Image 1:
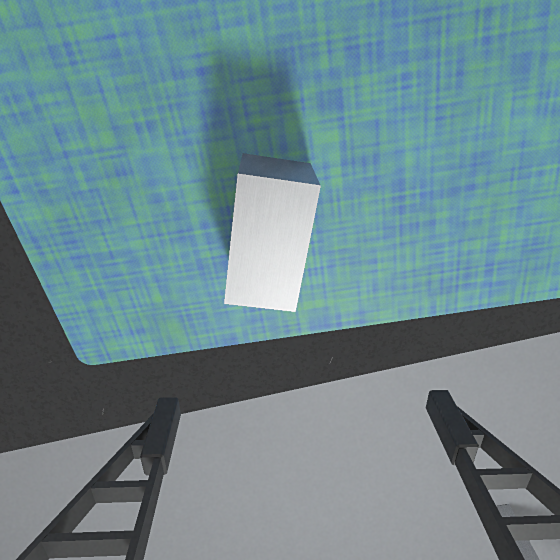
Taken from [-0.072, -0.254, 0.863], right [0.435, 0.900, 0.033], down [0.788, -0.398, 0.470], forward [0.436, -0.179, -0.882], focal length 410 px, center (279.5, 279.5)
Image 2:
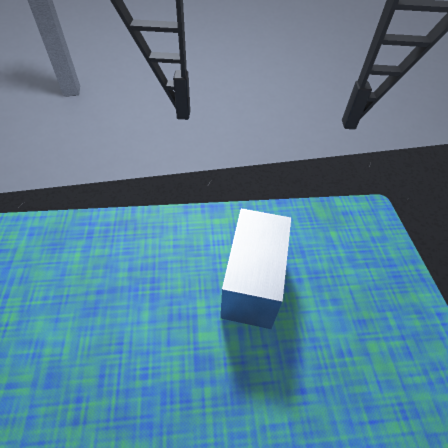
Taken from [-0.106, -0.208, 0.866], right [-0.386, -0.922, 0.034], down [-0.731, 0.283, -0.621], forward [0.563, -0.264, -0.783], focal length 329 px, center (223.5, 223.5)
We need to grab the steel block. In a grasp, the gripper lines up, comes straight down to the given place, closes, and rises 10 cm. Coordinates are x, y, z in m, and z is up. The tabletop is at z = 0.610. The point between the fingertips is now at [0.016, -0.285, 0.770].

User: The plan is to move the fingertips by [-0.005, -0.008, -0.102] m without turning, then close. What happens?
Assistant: The fingers miss it, and close on air.

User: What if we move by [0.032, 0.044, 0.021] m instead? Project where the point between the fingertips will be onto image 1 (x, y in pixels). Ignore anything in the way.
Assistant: [501, 476]

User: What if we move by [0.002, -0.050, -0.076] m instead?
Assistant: [201, 327]

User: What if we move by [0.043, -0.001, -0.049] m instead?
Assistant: [331, 386]

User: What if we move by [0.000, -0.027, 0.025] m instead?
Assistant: [220, 504]

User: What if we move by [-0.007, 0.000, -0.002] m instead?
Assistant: [293, 380]

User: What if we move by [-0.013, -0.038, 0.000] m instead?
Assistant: [176, 417]

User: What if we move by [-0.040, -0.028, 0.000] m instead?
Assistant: [153, 343]

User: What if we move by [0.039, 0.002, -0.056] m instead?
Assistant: [331, 369]
